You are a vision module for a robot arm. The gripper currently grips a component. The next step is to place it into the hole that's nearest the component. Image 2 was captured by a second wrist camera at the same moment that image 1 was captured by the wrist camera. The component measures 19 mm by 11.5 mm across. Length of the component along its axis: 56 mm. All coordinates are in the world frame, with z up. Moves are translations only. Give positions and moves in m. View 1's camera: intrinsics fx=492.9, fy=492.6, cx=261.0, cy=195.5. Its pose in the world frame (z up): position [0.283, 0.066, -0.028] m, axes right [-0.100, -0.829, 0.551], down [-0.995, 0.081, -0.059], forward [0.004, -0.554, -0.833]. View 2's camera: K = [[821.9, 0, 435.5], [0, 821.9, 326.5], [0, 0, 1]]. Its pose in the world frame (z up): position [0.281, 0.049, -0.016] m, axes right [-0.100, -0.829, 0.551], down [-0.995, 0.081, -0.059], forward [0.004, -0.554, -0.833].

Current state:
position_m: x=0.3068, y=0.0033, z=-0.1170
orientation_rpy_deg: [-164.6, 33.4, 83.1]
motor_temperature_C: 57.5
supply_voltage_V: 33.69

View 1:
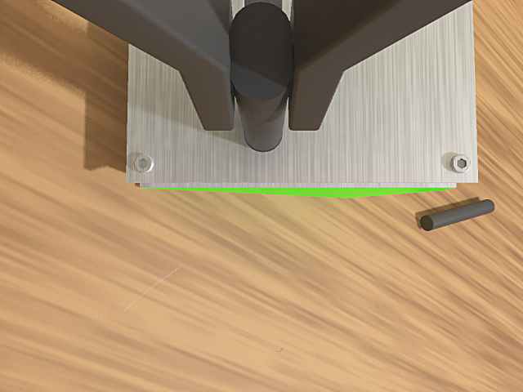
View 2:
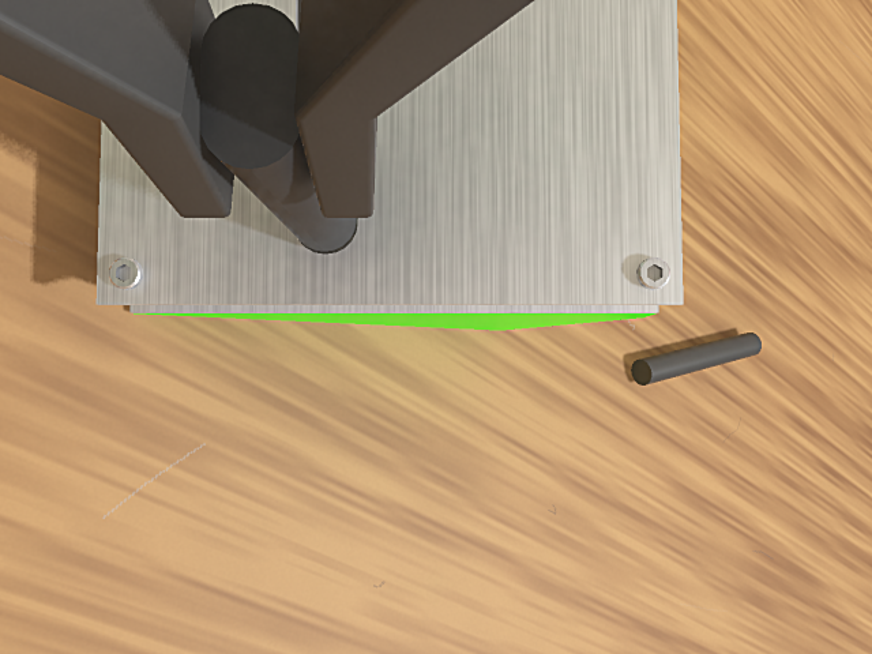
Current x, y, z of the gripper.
x=0.3068, y=0.0033, z=-0.1170
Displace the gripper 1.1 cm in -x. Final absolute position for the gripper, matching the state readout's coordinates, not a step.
x=0.2958, y=0.0033, z=-0.1170
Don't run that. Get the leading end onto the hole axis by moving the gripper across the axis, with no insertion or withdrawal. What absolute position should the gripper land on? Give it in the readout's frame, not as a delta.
x=0.3067, y=0.0033, z=-0.1170
